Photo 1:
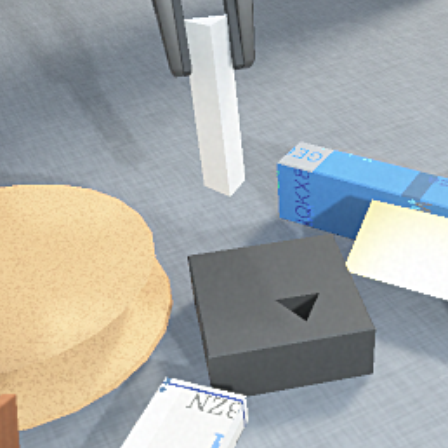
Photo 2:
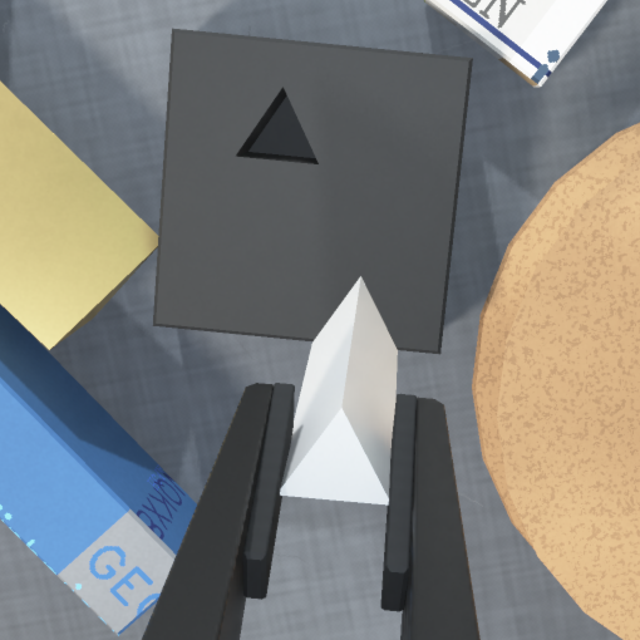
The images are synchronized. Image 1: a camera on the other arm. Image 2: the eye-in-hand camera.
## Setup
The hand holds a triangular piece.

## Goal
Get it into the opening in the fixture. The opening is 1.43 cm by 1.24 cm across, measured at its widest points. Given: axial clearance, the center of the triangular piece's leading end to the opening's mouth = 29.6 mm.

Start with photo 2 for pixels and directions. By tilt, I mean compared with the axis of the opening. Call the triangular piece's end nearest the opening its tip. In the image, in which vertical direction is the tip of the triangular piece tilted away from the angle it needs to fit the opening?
Up
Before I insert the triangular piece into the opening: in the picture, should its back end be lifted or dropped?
Lifted
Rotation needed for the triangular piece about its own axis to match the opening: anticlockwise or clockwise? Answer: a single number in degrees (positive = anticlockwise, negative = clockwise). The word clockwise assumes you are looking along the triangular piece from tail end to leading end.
-0.5
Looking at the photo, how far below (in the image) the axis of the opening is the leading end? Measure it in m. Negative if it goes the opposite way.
0.0263
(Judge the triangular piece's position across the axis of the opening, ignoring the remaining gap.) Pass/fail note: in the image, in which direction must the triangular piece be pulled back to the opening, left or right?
Left
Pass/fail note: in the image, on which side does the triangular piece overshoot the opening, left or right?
Right
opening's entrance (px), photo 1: [300, 304]
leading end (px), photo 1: [226, 187]
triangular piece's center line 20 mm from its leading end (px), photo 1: [218, 122]
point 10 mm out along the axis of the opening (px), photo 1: [299, 278]
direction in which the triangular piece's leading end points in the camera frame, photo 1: [0.06, 0.83, 0.56]
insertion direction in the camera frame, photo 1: [0.03, 0.74, 0.67]
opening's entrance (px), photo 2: [279, 136]
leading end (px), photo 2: [357, 323]
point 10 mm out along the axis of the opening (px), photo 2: [272, 138]
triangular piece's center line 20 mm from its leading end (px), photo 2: [349, 374]
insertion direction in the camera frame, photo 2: [0.02, -0.17, 0.98]
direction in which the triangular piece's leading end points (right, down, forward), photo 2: [0.03, -0.31, 0.95]
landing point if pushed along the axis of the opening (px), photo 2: [363, 290]
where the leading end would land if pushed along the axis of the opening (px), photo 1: [234, 265]
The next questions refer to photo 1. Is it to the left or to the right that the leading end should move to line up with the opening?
right
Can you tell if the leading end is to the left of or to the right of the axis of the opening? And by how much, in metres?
0.0201 m left
